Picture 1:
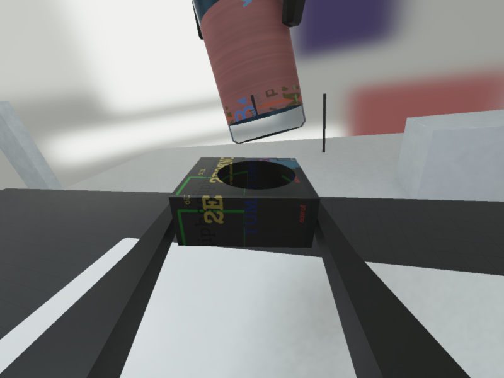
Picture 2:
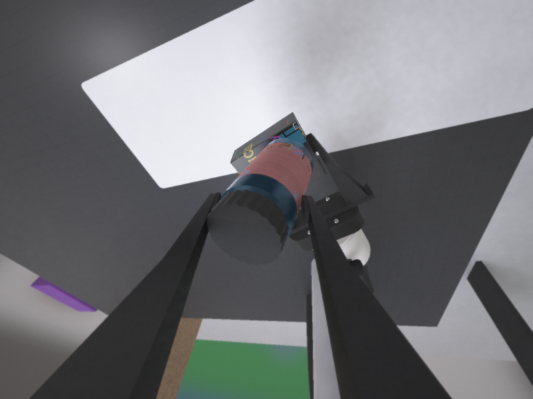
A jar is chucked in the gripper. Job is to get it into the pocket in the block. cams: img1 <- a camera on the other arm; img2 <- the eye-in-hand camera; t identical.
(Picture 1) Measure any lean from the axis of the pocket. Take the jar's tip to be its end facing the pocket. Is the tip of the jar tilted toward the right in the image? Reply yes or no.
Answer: yes
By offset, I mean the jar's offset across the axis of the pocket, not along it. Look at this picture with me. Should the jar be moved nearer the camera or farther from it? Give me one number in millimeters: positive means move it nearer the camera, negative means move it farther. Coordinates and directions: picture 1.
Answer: +10.1 mm
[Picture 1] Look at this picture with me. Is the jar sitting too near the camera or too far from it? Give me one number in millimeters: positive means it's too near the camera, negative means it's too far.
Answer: -10.1 mm
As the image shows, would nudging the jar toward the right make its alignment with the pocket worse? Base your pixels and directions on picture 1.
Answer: Yes
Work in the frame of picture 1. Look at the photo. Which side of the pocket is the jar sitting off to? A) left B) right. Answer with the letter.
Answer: B
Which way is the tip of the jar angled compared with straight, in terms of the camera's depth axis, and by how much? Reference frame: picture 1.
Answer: Toward the camera, 9°
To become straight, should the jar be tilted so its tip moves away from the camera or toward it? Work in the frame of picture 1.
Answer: It should be tilted so its tip moves away from the camera.
